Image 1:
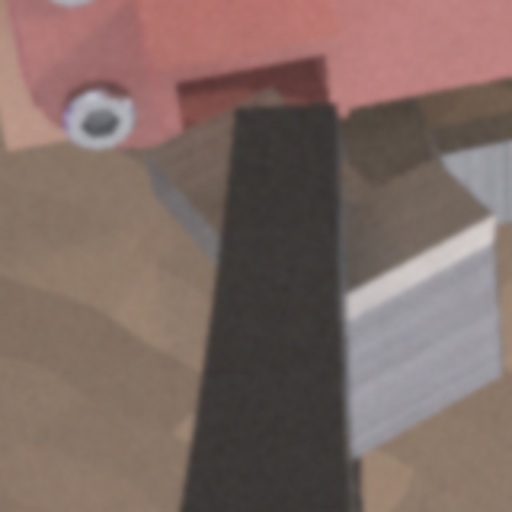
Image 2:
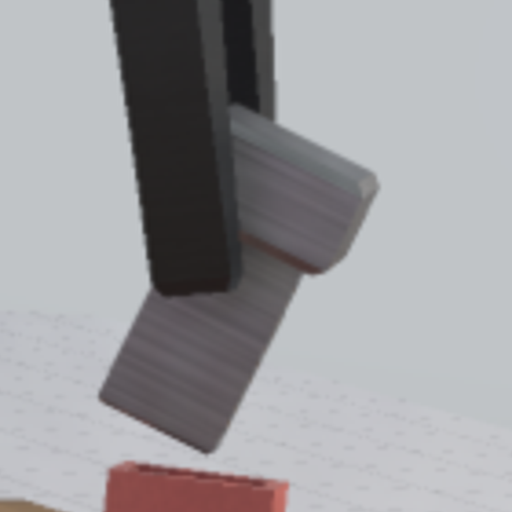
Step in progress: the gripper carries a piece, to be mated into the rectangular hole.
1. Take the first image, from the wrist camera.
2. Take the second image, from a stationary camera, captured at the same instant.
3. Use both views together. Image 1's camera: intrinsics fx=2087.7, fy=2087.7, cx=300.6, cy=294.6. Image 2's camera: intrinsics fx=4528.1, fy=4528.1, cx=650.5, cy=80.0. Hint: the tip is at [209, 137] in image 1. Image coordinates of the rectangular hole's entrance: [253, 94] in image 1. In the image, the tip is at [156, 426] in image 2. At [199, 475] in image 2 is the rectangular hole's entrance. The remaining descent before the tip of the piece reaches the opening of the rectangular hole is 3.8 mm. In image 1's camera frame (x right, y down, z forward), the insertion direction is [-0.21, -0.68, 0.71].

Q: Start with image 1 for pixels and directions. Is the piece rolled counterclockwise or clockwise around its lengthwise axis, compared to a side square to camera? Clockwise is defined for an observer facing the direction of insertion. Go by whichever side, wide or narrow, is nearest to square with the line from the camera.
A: clockwise
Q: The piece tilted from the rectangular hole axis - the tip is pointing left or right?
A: left
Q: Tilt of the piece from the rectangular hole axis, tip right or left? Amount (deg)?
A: left, 19.3°
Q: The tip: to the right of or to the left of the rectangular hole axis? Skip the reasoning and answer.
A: left
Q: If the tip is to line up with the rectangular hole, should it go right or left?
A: right
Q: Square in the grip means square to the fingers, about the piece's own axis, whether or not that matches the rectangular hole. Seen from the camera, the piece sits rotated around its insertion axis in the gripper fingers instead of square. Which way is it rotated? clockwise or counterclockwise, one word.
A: counterclockwise
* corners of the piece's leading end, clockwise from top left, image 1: [146, 149], [263, 91], [269, 126], [154, 184]
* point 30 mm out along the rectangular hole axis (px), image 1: [341, 365]
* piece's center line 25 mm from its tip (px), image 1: [391, 331]
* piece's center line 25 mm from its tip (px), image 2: [281, 170]
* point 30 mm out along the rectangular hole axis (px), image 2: [240, 134]
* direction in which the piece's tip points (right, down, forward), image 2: [-0.44, 0.89, 0.05]
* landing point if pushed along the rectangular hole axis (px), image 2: [151, 469]
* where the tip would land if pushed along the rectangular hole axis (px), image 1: [200, 107]
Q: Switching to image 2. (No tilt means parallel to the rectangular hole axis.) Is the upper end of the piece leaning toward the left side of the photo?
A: No
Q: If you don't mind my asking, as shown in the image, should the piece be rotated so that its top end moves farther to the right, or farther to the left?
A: Its top end should move 19.2° farther to the left.
